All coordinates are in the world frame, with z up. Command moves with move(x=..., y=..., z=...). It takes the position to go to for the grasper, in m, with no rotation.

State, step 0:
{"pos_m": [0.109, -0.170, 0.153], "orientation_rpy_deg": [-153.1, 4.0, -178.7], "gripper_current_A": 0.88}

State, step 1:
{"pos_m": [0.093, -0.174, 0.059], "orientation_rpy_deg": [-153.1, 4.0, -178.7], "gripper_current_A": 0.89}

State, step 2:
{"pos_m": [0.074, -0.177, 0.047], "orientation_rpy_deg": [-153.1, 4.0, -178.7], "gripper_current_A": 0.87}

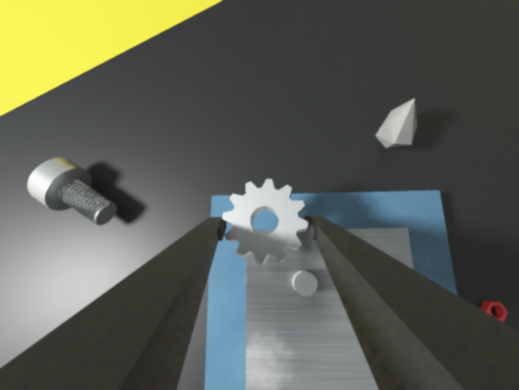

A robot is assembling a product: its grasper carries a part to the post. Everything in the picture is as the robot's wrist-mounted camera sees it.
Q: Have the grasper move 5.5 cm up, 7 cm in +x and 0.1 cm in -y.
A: move(x=0.144, y=-0.178, z=0.102)

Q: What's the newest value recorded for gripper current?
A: 0.87 A

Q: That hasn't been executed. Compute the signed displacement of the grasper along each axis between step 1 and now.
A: [-0.019, -0.003, -0.012]
